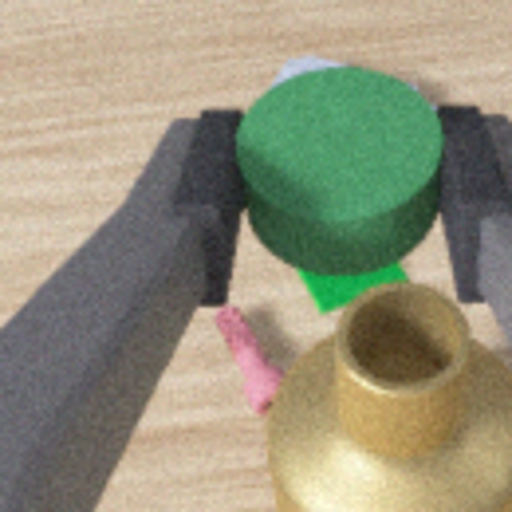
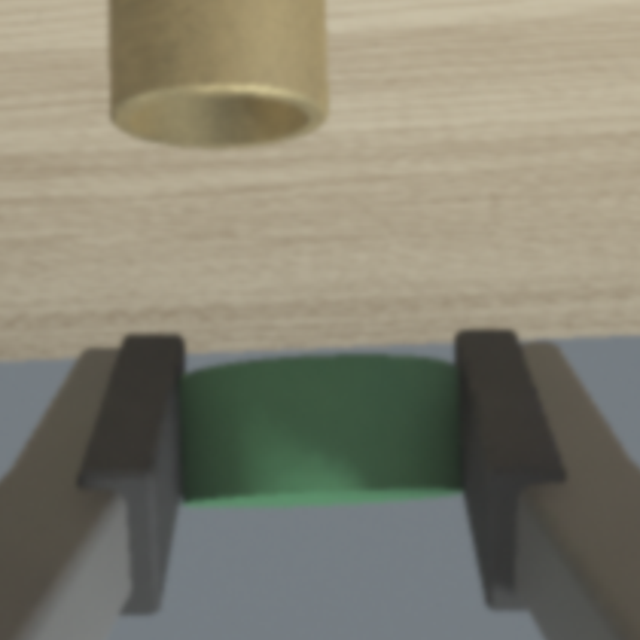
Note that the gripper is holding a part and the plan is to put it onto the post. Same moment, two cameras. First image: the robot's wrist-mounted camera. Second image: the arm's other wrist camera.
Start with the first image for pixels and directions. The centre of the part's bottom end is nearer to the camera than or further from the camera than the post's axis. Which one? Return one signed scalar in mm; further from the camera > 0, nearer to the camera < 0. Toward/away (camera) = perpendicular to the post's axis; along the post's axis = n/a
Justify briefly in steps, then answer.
The first image: leading end at (342, 198), post at (403, 335)
The second image: leading end at (317, 373), post at (219, 121)
Let g be the gap along the axis, d the offset away from the first image's camera, and s the offset to the right in the first image
s ≈ -8.3 mm
In the first image it looks 17.6 mm out along the axis: 0.54 g + 0.84 d + 0.04 s = 17.6
In the second image it looks 22.8 mm out along the axis: 0.96 g + 0.27 d + 0.01 s = 22.8
Solving: g = 21.8 mm, d = 7.4 mm
Final answer: 7.4
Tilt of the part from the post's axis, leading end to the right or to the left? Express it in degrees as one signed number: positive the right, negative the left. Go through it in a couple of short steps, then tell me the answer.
Leading end at (342, 198)
10 mm back along its center line: (339, 147)
If it were straight, that would be at (340, 147)
The difference has a component of 1.4 px to the left
At about 8.05 px/mm, that's 1.4 / 8.05 = 0.2 mm
Its rear end leans asin(0.2 / 10) = 1° that way, so its leading end points to the right
Final answer: 1
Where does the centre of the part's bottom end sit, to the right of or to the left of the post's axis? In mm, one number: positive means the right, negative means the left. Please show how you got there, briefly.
Leading end at (342, 198), post at (403, 335)
Gap along the axis ≈ 21.7 mm
Pushed straight on, it lands at (345, 292)
Its miss has a component of 57.6 px to the left
Scale that way ≈ 6.98 px/mm
Offset = 57.6 / 6.98 = 8.3 mm
Final answer: -8.3
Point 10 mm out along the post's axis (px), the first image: (404, 296)
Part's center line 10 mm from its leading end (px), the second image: (322, 482)
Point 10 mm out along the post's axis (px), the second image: (222, 232)
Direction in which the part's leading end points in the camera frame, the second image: [-0.04, -0.99, 0.11]
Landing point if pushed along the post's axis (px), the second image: (311, 141)
